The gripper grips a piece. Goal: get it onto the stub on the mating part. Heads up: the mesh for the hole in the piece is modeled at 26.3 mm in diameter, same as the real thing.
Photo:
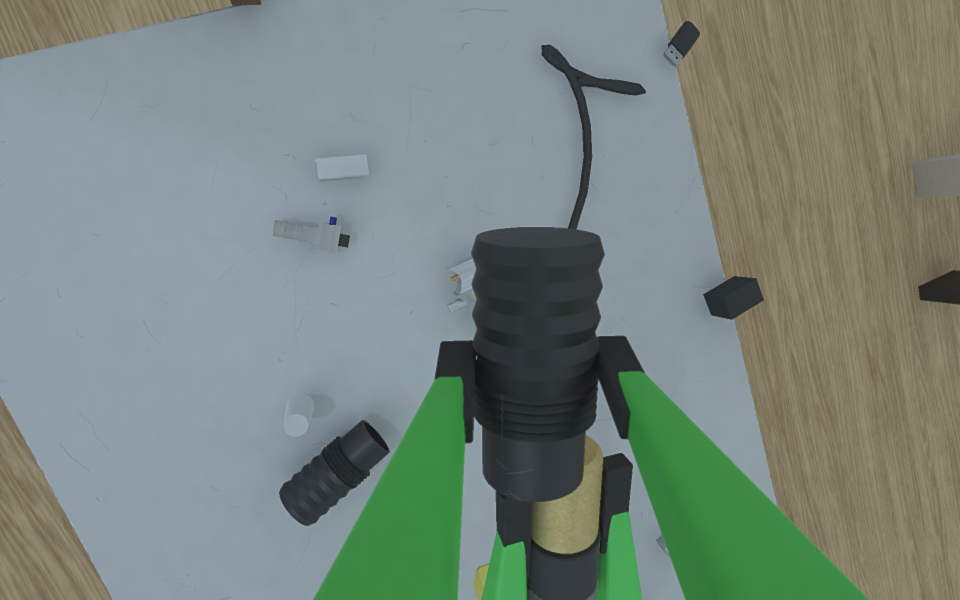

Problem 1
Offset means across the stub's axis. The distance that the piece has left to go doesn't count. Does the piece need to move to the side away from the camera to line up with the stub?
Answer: Yes
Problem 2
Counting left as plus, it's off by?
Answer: 9.9 mm
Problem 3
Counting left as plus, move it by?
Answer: -9.9 mm
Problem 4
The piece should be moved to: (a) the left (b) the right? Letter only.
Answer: b
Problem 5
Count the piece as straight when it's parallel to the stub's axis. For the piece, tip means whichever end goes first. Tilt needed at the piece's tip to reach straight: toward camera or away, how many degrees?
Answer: Away, 5°
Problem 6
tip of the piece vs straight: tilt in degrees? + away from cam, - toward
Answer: -5°
